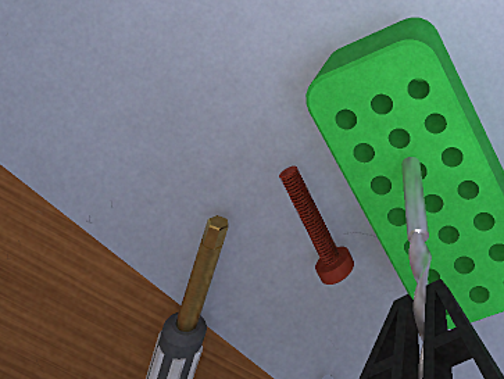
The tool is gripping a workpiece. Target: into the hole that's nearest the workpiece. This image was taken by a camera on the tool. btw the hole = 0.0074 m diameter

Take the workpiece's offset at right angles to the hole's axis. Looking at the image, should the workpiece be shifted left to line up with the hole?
No

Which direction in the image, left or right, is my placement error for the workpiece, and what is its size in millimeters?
Left, 2.2 mm

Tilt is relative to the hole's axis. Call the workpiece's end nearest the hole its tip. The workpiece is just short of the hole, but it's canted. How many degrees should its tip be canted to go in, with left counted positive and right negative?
-9°

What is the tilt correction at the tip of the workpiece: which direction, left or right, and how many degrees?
Right, 9°

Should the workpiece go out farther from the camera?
Yes

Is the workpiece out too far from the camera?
No

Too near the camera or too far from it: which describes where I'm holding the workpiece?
Too near the camera.

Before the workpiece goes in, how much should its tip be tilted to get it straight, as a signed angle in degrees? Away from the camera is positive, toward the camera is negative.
+13°

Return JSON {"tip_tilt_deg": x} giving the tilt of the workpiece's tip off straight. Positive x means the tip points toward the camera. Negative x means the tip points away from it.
{"tip_tilt_deg": 13}
